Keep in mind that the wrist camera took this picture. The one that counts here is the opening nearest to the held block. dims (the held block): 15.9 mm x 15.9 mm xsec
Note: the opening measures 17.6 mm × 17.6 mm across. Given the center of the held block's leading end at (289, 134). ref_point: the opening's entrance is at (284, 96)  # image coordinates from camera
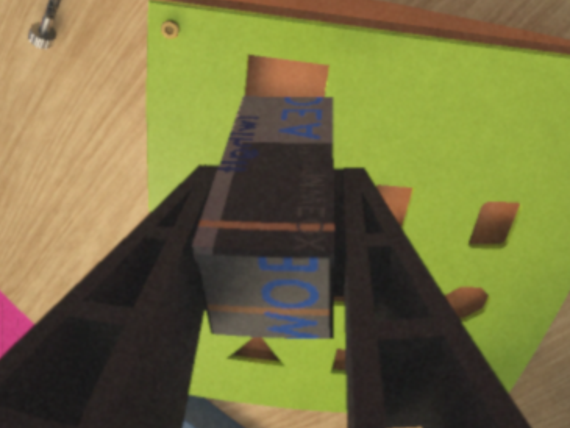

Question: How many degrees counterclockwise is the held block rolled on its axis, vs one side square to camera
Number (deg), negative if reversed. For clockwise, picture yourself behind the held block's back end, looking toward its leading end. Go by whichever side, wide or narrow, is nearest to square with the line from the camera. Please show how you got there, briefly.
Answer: Across its leading end, its midline runs from (249, 133) to (329, 134)
Square to the camera, that would run from (249, 128) to (329, 140)
So it's rolled about 9° counterclockwise
Answer: 9

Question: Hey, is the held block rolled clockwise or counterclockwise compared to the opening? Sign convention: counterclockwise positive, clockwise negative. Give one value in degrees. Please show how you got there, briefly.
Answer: Across its leading end, its midline runs from (249, 133) to (329, 134)
Matched to the opening, that would run from (249, 128) to (329, 139)
So it's rolled about 8° counterclockwise
Answer: 8

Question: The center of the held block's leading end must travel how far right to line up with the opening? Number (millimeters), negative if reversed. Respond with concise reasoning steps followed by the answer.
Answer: Leading end at (289, 134), opening at (284, 96)
Gap along the axis ≈ 20.2 mm
Pushed straight in, it lands at (296, 88)
Its miss has a component of 10.3 px right
Scale that way ≈ 4.61 px/mm
Offset = 10.3 / 4.61 = 2.2 mm
Answer: -2.2

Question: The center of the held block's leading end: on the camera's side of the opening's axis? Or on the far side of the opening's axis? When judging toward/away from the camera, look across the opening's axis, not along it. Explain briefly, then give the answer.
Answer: Leading end at (289, 134), opening at (284, 96)
Gap along the axis ≈ 20.2 mm
Pushed straight in, it lands at (296, 88)
Its miss has a component of 10.6 px towards the camera
Scale that way ≈ 4.14 px/mm
Offset = 10.6 / 4.14 = 2.6 mm
Answer: Camera's side
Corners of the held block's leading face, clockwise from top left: (246, 97), (329, 98), (329, 168), (252, 167)
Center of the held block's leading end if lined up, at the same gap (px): (275, 144)
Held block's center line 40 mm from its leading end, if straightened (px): (267, 297)
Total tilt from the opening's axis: 0 degrees
